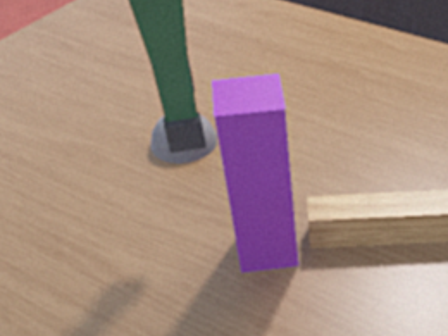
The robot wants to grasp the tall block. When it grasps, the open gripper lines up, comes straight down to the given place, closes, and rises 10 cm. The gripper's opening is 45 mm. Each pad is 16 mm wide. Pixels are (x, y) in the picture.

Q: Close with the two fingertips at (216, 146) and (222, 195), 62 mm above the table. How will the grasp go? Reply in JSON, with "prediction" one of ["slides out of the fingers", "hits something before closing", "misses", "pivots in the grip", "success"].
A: {"prediction": "success"}
